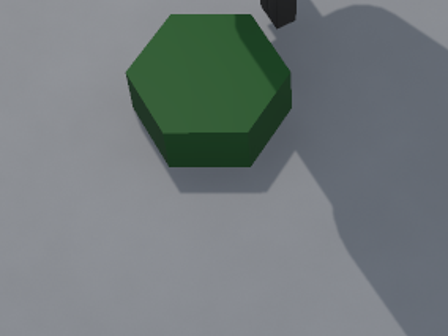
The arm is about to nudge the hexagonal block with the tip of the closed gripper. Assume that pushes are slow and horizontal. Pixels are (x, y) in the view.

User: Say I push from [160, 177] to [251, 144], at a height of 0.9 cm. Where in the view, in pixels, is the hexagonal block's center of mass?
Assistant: [210, 90]

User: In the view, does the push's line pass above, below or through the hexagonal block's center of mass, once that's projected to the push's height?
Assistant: Below it

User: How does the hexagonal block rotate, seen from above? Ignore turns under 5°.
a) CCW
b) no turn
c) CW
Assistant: a
